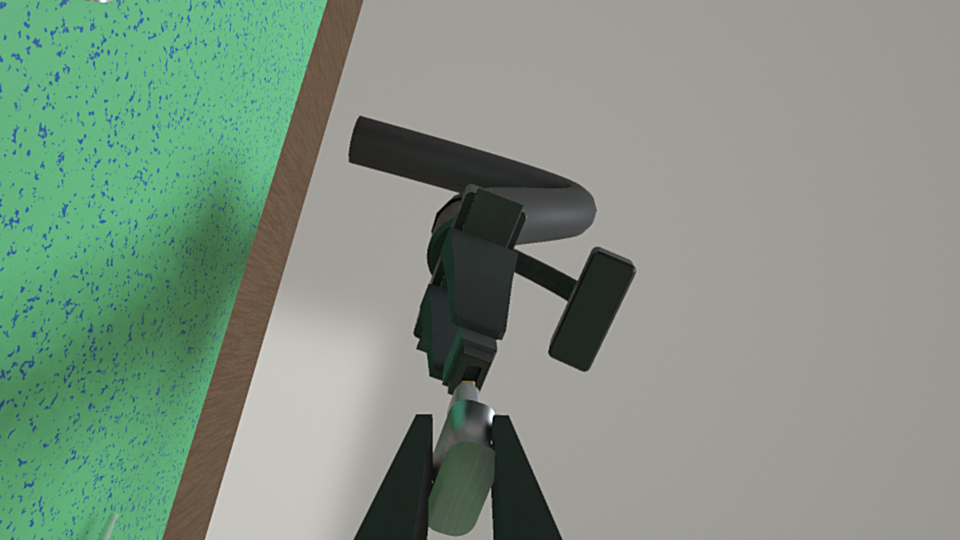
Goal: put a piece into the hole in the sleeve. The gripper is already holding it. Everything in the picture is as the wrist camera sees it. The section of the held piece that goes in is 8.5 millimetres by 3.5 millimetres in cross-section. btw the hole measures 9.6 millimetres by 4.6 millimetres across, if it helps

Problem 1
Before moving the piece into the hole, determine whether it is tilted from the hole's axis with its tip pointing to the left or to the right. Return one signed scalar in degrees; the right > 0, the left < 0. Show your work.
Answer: Tip at [463, 392]
30 mm back along its center line: [461, 455]
If it were straight, that would be at [461, 455]
The difference has a component of 0.0 px to the left
At about 4.53 px/mm, that's 0.0 / 4.53 = 0.0 mm
Its back end leans asin(0.0 / 30) = 0° that way
Answer: 0

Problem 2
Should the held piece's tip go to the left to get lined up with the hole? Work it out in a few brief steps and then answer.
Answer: Tip at [463, 392], hole at [469, 379]
Gap along the axis ≈ 11.3 mm
Pushed straight in, it lands at [464, 375]
Its miss has a component of 5.6 px to the left
Scale that way ≈ 3.41 px/mm
Offset = 5.6 / 3.41 = 1.6 mm
Answer: No

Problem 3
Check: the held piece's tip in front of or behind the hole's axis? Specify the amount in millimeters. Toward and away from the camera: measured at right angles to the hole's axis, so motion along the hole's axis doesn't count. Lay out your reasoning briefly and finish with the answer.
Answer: Tip at [463, 392], hole at [469, 379]
Gap along the axis ≈ 11.3 mm
Pushed straight in, it lands at [464, 375]
Its miss has a component of 4.0 px toward the viewer
Scale that way ≈ 3.14 px/mm
Offset = 4.0 / 3.14 = 1.3 mm
Answer: 1.3 mm in front

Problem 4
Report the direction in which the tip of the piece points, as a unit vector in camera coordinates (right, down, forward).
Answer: [-0.02, -0.25, 0.97]

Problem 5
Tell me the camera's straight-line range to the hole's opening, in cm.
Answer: 16.6 cm

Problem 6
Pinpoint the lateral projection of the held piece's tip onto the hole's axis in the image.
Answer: [469, 397]
